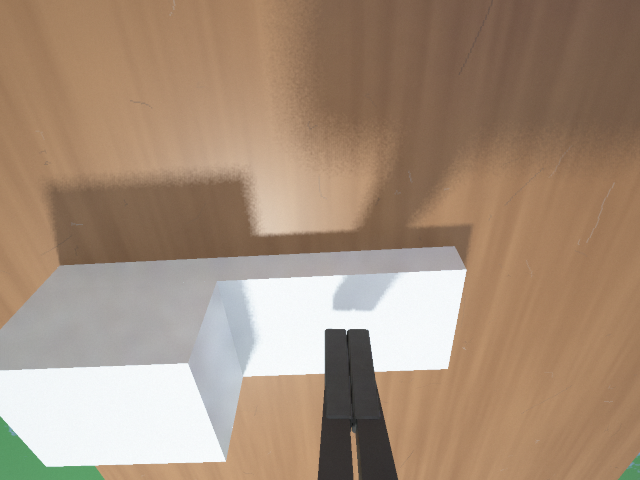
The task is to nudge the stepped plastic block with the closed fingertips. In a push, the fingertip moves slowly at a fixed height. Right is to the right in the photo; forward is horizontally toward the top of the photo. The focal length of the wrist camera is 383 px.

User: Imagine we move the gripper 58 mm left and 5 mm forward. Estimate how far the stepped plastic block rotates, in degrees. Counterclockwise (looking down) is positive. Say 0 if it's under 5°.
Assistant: 11
